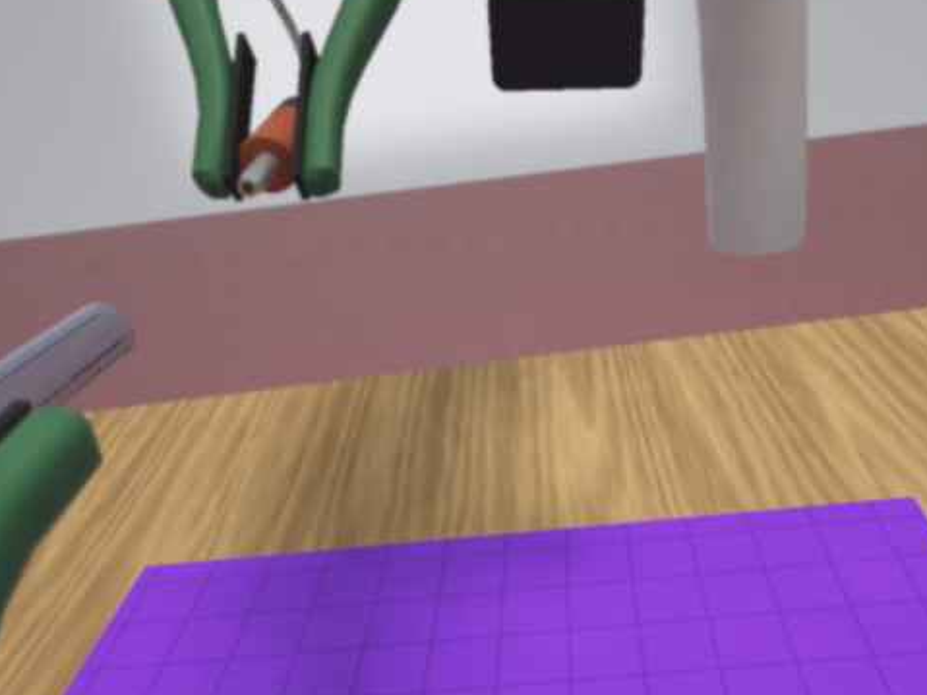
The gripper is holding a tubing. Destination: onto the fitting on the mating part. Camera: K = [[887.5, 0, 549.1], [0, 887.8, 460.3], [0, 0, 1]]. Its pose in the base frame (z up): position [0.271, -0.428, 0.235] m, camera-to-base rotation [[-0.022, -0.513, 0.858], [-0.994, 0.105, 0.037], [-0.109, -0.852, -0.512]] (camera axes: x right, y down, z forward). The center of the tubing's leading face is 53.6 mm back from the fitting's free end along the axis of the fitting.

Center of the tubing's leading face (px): (105, 330)
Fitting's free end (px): (247, 188)
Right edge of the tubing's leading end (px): (135, 330)
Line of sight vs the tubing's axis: 27°
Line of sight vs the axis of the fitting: 25°
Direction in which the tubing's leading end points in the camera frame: [-0.07, -0.41, 0.91]
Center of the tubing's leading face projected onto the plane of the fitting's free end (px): (208, 214)
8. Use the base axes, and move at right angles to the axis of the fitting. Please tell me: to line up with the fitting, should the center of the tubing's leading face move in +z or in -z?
+z
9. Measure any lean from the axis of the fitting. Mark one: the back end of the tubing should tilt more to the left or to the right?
left
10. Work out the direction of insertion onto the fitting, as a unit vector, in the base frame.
[1.00, -0.02, 0.07]
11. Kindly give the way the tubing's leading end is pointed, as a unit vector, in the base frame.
[0.99, 0.06, -0.10]
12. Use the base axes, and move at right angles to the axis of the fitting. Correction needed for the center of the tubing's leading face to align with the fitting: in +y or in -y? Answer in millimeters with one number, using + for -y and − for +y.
9.8
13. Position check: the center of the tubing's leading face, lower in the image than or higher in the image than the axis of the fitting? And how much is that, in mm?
Lower, 5.4 mm
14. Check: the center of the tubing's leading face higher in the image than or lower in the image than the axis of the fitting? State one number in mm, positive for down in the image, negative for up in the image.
5.4
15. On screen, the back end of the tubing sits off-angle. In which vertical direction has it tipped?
Up
